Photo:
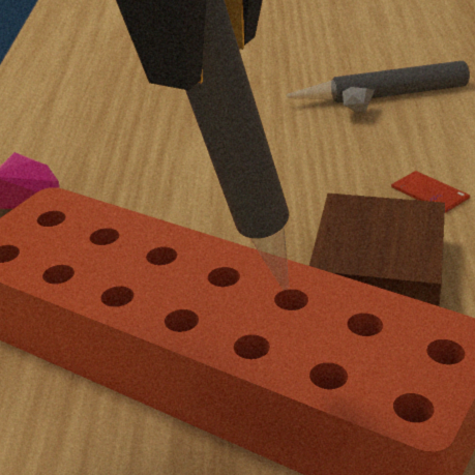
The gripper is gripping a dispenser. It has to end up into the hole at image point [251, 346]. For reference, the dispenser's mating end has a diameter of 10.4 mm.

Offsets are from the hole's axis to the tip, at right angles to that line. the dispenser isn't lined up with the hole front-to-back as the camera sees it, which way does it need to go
back, away from the camera

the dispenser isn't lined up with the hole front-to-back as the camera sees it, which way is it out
forward, toward the camera

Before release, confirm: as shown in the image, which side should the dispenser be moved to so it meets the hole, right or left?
Left

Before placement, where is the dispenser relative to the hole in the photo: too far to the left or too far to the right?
It's too far to the right.

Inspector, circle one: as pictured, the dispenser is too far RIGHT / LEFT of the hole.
Right

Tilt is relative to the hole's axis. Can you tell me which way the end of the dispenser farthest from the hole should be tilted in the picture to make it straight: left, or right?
Right

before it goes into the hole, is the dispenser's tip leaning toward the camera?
no

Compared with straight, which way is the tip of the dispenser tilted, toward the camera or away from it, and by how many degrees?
Away from the camera, 11°
